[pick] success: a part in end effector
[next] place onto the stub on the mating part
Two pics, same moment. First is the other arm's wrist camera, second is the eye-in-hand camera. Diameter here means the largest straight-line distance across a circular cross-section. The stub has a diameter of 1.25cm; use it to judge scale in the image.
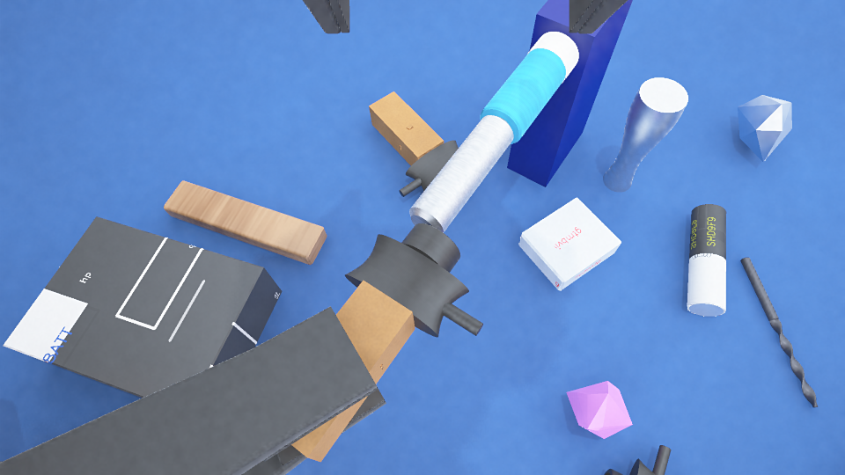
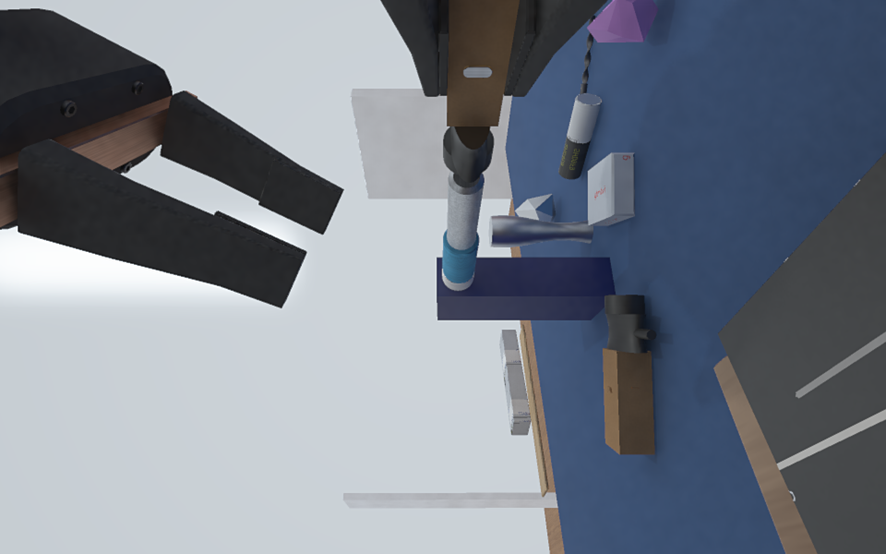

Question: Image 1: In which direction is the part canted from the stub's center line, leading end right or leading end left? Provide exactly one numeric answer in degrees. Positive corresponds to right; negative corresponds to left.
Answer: 0
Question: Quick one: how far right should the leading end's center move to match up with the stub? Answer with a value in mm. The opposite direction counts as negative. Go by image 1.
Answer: -6.4
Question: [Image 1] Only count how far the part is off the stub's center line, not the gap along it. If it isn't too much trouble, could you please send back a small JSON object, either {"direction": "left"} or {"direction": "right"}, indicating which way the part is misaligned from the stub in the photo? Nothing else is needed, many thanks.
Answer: {"direction": "right"}
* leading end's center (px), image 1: (437, 241)
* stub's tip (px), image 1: (423, 225)
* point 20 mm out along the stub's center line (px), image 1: (383, 276)
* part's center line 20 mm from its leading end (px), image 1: (398, 294)
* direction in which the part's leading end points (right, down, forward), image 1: [0.56, -0.74, 0.37]
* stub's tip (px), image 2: (466, 176)
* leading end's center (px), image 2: (467, 156)
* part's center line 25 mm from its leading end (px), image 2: (471, 101)
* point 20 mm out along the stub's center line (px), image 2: (470, 136)
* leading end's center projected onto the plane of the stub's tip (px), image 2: (467, 160)
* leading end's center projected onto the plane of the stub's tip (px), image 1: (441, 236)
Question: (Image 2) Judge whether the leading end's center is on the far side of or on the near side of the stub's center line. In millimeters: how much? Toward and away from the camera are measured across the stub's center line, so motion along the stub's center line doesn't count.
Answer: 6.6 mm to the far side
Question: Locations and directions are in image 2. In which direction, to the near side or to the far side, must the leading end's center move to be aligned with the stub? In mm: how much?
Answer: 6.6 mm to the near side
